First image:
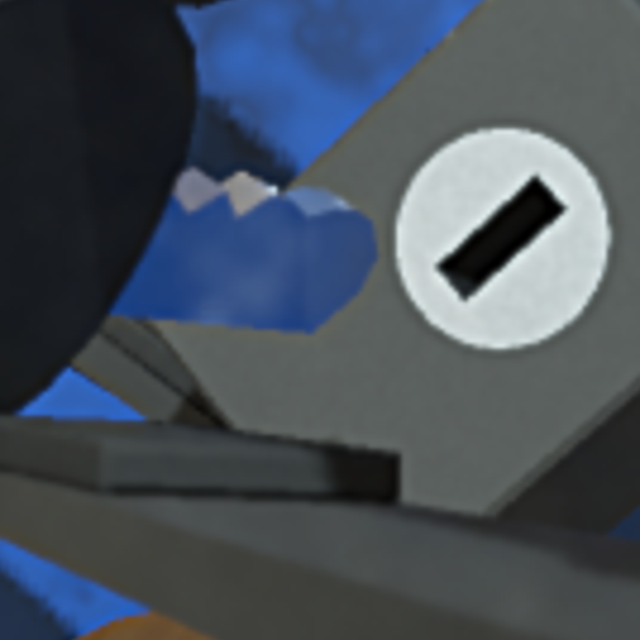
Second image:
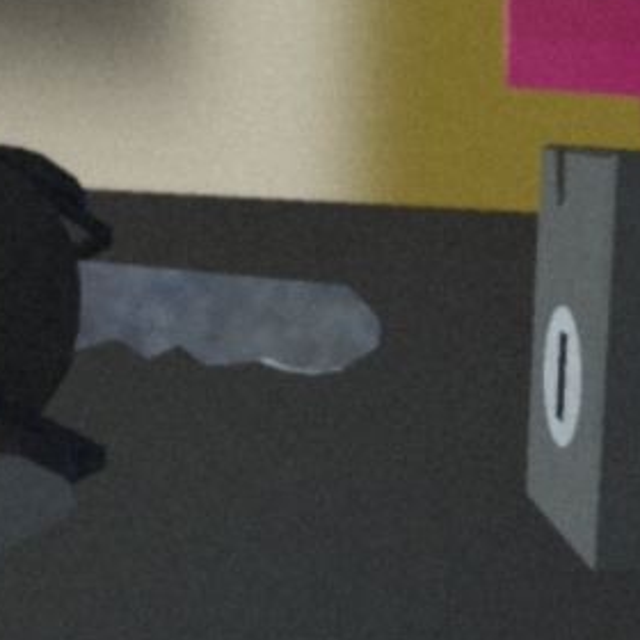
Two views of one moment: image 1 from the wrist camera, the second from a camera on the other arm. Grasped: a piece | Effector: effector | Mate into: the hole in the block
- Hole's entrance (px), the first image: [500, 238]
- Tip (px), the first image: [352, 265]
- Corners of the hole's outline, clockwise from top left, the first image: [434, 266], [536, 173], [568, 209], [464, 303]
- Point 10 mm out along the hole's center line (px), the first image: [451, 230]
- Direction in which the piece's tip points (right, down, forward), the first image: [0.57, 0.04, 0.82]
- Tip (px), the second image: [375, 334]
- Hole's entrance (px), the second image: [561, 376]
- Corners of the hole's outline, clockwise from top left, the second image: [560, 329], [568, 334], [563, 423], [555, 416]
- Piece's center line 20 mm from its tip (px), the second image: [152, 317]
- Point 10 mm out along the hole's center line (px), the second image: [464, 376]
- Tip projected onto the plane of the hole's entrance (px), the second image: [564, 337]
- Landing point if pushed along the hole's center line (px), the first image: [452, 277]

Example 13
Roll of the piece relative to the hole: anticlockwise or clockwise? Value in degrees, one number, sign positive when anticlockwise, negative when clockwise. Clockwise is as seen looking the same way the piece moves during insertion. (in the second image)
18

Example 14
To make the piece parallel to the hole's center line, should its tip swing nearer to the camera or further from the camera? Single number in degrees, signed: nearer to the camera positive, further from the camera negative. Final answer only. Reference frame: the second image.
7

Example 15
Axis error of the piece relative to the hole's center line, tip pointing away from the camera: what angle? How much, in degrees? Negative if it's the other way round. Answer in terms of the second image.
7

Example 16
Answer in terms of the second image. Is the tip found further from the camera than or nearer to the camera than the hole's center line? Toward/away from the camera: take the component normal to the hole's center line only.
Nearer

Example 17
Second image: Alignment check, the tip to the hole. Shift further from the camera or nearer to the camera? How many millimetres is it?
1.0 mm further

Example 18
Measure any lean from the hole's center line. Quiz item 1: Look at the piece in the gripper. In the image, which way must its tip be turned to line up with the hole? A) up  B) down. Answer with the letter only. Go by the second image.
A

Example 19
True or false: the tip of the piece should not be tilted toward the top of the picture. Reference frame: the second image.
False

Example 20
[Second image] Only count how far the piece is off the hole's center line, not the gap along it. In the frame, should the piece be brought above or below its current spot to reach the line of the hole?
Below

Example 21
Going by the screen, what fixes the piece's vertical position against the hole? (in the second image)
Bring it lower

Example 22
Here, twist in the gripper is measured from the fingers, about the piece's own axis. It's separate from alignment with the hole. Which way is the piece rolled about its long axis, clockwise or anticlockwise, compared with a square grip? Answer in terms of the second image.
Clockwise
